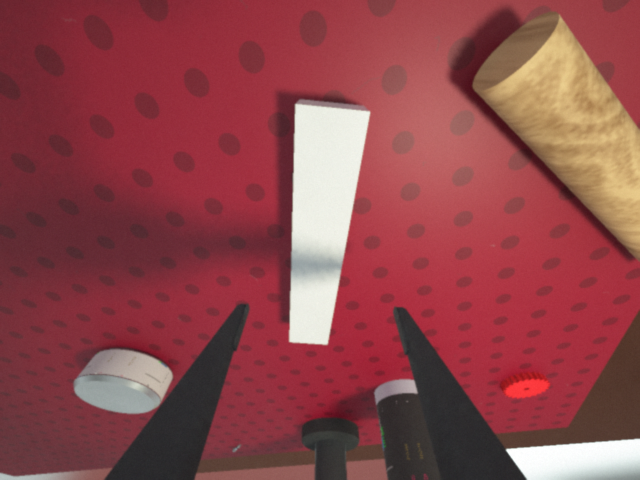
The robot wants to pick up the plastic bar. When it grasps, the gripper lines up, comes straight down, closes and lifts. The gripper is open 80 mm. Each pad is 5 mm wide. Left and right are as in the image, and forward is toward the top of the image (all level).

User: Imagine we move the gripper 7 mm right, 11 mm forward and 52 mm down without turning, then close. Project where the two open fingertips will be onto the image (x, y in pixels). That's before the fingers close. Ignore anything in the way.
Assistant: (275, 237) and (388, 239)

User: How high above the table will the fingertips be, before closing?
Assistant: 4 mm

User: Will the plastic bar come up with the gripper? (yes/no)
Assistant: yes

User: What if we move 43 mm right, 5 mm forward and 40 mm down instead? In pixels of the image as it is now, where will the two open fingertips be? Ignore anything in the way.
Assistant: (326, 255) and (445, 258)

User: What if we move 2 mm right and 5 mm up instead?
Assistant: (250, 313) and (399, 317)
